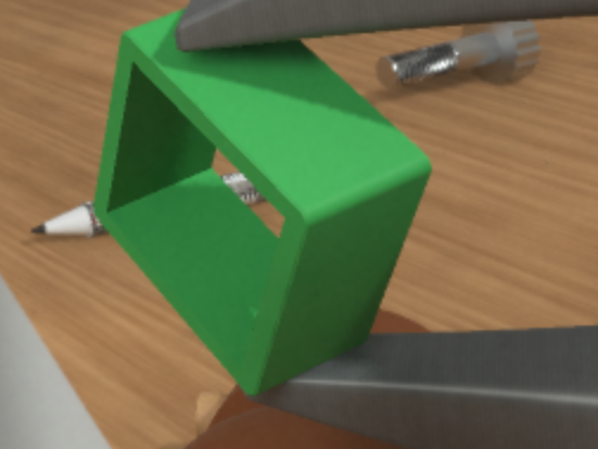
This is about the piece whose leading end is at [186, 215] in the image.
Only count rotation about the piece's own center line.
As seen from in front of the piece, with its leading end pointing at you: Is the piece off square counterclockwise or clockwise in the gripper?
clockwise

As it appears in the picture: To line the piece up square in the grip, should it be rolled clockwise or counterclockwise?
counterclockwise

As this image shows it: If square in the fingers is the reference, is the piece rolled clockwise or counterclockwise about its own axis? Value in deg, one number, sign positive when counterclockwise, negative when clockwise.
-29

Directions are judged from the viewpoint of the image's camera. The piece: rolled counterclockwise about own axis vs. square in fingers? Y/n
no
